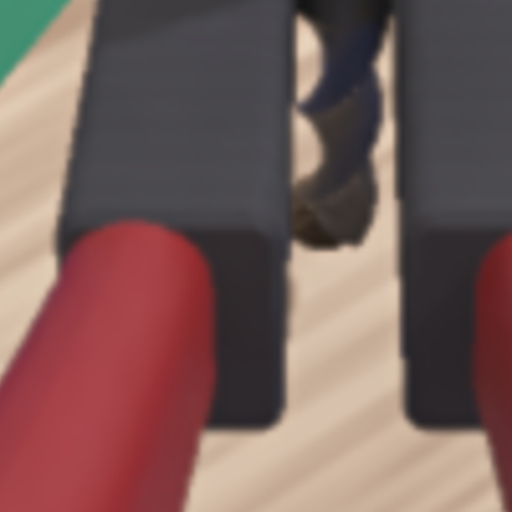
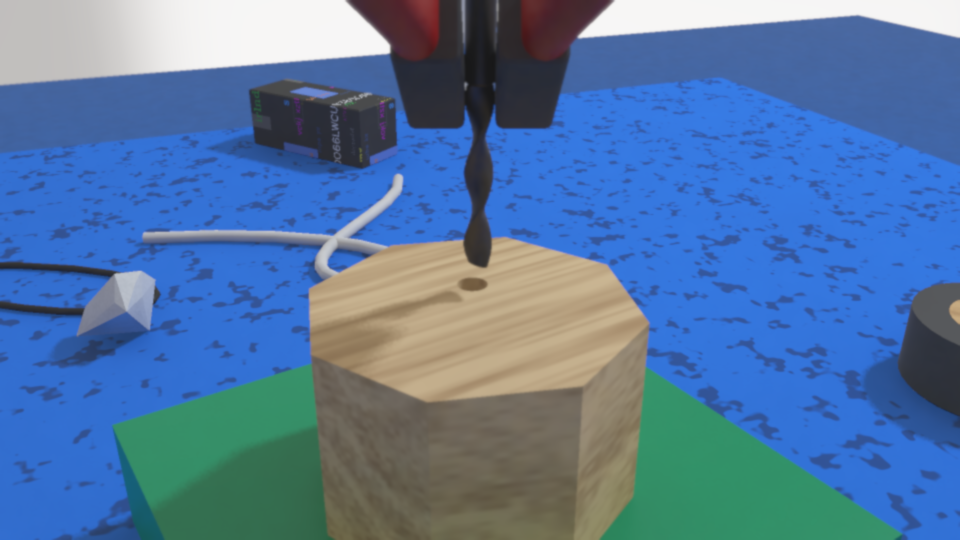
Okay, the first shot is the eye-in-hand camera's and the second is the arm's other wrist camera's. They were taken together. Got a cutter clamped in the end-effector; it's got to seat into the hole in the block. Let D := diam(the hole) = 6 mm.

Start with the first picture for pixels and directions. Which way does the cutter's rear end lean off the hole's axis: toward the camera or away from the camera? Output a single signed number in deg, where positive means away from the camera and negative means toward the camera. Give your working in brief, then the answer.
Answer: Lower end at (336, 216)
30 mm back along its center line: (342, 17)
If it were straight, that would be at (335, 38)
The difference has a component of 20.9 px away from the camera
At about 16.17 px/mm, that's 20.9 / 16.17 = 1.3 mm
Its rear end leans asin(1.3 / 30) = 2° that way, so its lower end points toward the camera
Answer: 2

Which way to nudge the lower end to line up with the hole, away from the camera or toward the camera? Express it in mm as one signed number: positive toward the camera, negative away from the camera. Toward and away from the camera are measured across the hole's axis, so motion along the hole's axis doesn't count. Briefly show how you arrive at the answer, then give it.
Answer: The first picture: lower end at (336, 216), hole at (323, 211)
The second picture: lower end at (477, 263), hole at (472, 284)
Let g be the gap along the axis, d the offset away from the first picture's camera, and s the offset to the right in the first picture
s ≈ 0.9 mm
In the first picture it looks -0.4 mm out along the axis: 0.33 g + 0.94 d - 0.01 s = -0.4
In the second picture it looks 4.0 mm out along the axis: 0.89 g + 0.45 d = 4.0
Solving: g = 5.7 mm, d = -2.4 mm
Answer: -2.4

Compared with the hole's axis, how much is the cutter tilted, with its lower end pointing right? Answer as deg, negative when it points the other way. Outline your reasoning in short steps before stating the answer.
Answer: Lower end at (336, 216)
30 mm back along its center line: (342, 17)
If it were straight, that would be at (335, 38)
The difference has a component of 7.5 px right
At about 17.65 px/mm, that's 7.5 / 17.65 = 0.4 mm
Its rear end leans asin(0.4 / 30) = 1° that way, so its lower end points left
Answer: -1
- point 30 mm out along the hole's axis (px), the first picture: (319, 40)
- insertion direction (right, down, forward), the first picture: [0.00, 0.46, 0.89]
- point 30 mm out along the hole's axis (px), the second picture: (471, 134)
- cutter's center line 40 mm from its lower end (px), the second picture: (480, 46)
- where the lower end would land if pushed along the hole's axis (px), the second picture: (477, 289)
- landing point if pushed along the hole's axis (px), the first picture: (336, 242)
